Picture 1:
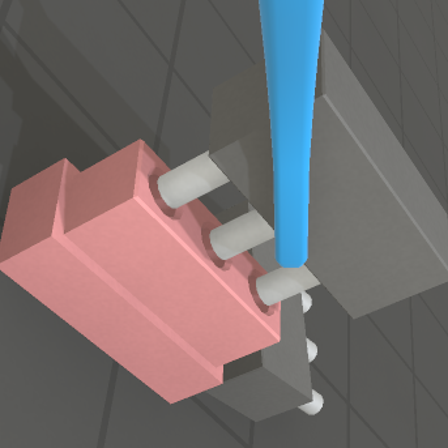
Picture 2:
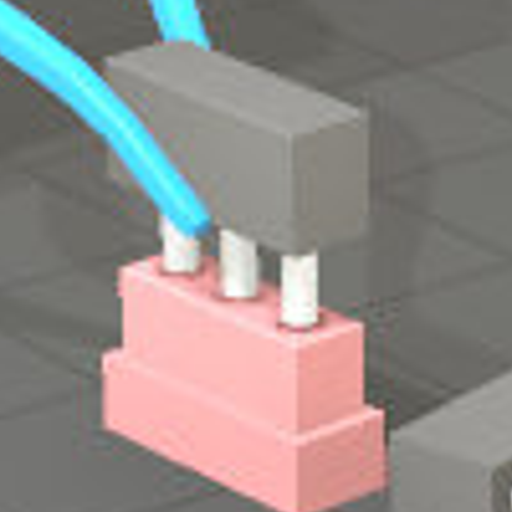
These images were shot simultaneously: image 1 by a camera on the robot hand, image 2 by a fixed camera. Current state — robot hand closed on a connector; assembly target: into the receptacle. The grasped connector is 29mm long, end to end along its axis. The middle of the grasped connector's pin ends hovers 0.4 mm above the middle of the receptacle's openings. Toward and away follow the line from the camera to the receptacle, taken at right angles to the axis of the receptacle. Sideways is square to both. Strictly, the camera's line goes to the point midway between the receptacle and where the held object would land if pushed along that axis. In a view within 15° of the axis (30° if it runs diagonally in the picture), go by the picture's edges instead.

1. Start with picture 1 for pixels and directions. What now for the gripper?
It's lined up and straight, so slide it straight in.
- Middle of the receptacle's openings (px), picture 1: x=216, y=246
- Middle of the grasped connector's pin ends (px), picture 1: x=219, y=245
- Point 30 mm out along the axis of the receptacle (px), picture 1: x=398, y=159
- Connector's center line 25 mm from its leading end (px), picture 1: x=368, y=174
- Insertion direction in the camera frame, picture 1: [-0.84, 0.28, 0.46]
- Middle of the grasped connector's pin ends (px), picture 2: x=240, y=291
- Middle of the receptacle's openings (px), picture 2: x=240, y=294
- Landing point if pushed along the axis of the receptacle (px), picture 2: x=240, y=294
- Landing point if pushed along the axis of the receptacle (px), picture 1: x=216, y=246
